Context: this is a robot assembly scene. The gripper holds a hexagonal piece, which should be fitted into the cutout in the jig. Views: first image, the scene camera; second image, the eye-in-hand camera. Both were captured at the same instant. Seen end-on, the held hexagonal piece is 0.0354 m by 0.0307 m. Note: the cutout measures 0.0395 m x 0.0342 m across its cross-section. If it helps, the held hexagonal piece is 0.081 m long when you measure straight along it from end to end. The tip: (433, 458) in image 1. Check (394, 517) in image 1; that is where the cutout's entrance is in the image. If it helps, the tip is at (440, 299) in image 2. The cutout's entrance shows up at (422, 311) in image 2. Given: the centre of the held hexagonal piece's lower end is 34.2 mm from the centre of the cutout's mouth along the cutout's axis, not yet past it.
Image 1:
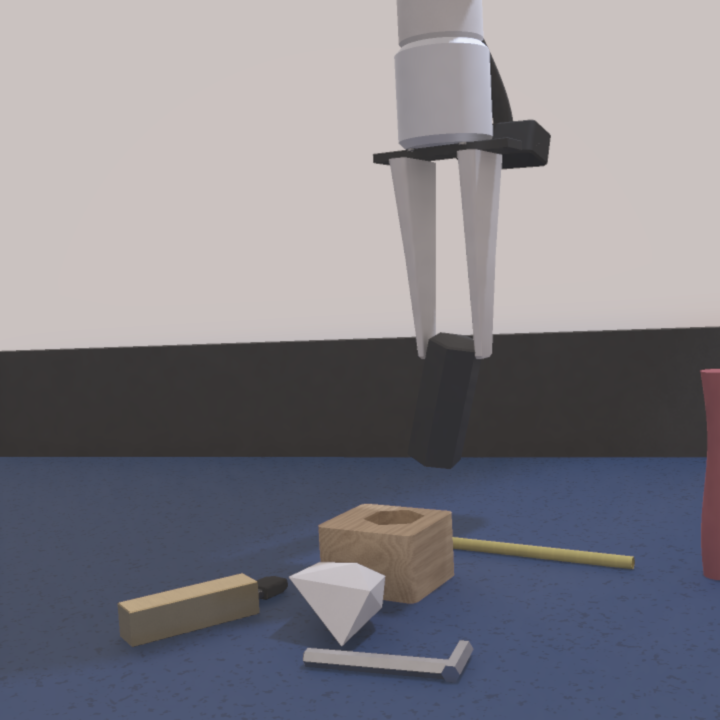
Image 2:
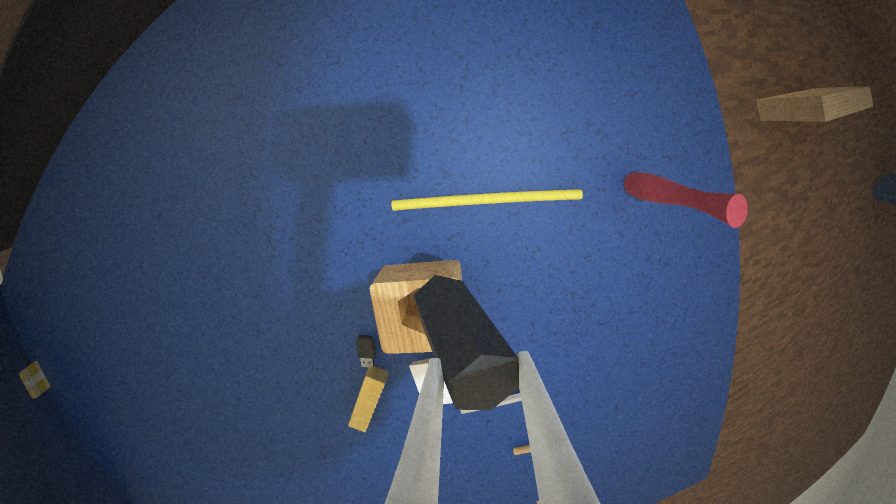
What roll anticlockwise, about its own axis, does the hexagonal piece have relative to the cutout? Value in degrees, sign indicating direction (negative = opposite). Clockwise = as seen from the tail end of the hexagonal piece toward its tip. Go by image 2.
5

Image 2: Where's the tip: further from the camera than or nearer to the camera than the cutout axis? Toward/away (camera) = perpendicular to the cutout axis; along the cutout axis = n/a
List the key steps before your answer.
Image 2: tip at (440, 299), cutout at (422, 311)
Image 1: tip at (433, 458), cutout at (394, 517)
Let g be the gap along the axis, d the offset away from image 2's camera, and s the offset to the right in image 2
s ≈ 10.2 mm
In image 2 it looks -10.2 mm out along the axis: 0.46 g + 0.89 d - 0.04 s = -10.2
In image 1 it looks 36.4 mm out along the axis: 0.97 g - 0.18 d - 0.18 s = 36.4
Solving: g = 34.1 mm, d = -28.6 mm
Answer: nearer

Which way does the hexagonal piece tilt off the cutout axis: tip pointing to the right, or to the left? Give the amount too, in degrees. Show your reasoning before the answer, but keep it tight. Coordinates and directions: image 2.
Tip at (440, 299)
50 mm back along its center line: (465, 345)
If it were straight, that would be at (434, 341)
The difference has a component of 31.7 px to the right
At about 2.05 px/mm, that's 31.7 / 2.05 = 15.5 mm
Its tail end leans asin(15.5 / 50) = 18° that way, so its tip points to the left
Answer: 18 degrees left

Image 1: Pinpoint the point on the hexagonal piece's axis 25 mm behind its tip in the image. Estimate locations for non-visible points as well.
(440, 422)

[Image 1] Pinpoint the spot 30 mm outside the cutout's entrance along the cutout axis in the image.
(391, 470)

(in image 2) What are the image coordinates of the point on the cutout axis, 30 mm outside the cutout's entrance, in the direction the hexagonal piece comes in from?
(417, 332)

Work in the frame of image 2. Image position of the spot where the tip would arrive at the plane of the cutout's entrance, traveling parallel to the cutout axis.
(442, 279)

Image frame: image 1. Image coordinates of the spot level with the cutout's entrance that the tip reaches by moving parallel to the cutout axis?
(436, 510)
